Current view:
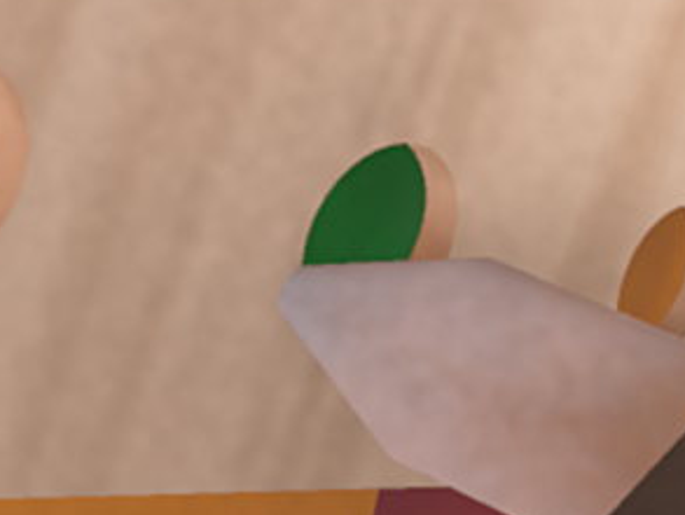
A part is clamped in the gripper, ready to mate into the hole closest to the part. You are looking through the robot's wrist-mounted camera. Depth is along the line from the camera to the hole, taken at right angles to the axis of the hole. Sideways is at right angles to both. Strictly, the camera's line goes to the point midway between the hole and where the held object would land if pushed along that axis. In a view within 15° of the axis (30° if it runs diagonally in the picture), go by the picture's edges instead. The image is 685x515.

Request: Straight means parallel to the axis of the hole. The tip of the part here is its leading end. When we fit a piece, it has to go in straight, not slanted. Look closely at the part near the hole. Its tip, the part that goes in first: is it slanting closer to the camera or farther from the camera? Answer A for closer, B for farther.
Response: A
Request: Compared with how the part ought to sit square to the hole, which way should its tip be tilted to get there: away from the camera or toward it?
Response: Away from the camera
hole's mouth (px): (383, 240)
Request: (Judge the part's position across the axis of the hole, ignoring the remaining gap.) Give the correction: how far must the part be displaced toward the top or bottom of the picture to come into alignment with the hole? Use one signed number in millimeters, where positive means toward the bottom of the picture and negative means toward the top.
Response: -5 mm
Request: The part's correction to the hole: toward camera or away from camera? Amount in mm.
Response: Away from camera, 7 mm.
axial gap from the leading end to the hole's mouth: 2 mm
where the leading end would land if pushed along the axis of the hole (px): (278, 281)
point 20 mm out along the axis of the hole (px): (595, 336)
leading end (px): (297, 290)
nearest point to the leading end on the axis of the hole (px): (402, 248)
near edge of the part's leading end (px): (283, 284)
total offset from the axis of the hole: 9 mm
